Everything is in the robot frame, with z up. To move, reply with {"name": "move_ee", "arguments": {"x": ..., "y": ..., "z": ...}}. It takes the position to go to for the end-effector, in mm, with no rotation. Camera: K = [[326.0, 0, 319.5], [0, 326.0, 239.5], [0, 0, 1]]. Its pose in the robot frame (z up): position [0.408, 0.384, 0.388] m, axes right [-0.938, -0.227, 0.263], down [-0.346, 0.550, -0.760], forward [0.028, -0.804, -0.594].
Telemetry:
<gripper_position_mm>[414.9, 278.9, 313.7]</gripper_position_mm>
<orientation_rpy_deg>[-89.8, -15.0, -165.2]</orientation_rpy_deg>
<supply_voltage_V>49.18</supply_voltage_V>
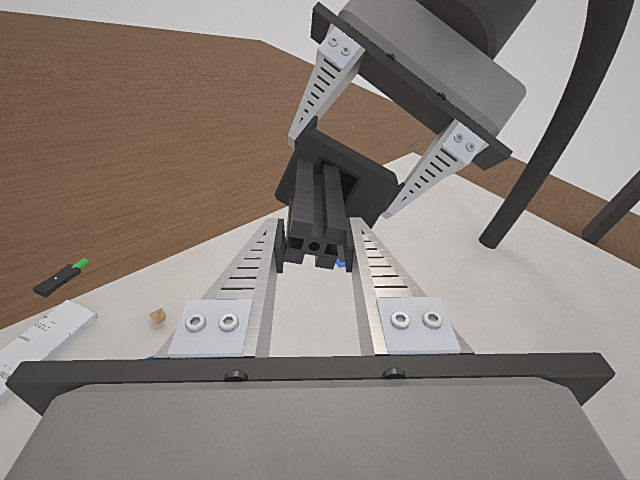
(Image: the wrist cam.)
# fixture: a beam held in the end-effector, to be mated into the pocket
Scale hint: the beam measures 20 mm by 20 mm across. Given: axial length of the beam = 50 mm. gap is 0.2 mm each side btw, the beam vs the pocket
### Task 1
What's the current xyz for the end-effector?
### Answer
[414.9, 278.9, 313.7]

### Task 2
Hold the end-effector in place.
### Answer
{"name": "move_ee", "arguments": {"x": 414.9, "y": 278.9, "z": 313.7}}
